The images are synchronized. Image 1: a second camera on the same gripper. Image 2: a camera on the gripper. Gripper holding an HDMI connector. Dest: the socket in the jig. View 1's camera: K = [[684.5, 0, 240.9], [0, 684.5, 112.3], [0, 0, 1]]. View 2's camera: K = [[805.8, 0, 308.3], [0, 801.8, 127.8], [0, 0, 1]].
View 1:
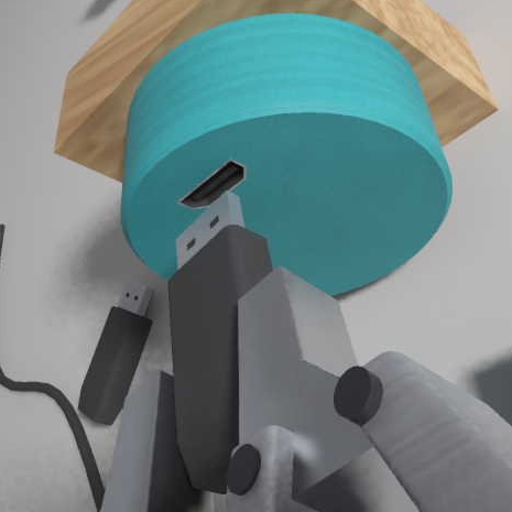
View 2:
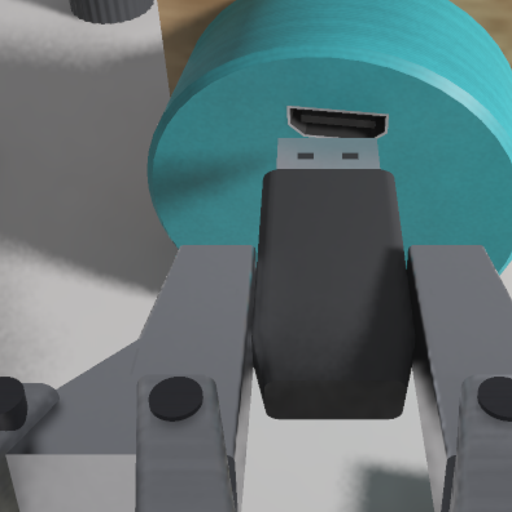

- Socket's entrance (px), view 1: [215, 187]
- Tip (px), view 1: [210, 219]
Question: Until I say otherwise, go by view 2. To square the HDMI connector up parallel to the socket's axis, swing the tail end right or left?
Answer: Left
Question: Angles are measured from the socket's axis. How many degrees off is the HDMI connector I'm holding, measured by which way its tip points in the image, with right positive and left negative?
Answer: -8.0°
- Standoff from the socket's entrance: 7 mm
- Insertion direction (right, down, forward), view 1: [-0.06, -0.71, 0.70]
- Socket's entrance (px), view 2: [337, 124]
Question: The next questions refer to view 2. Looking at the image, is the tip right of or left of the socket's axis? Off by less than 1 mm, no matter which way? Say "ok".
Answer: ok
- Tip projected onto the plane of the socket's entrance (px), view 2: [332, 120]
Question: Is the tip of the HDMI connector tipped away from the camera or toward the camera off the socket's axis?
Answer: Away
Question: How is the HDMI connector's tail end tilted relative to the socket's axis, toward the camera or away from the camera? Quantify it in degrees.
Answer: 2.8° toward
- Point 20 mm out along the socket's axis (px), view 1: [219, 287]
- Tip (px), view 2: [327, 149]
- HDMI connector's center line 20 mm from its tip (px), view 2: [330, 249]
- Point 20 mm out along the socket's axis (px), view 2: [319, 217]
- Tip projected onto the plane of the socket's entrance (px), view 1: [209, 187]
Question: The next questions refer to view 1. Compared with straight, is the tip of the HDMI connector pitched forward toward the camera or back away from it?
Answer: The tip is pitched back away from the camera.
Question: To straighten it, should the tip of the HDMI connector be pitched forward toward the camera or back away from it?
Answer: The tip should be pitched forward toward the camera.
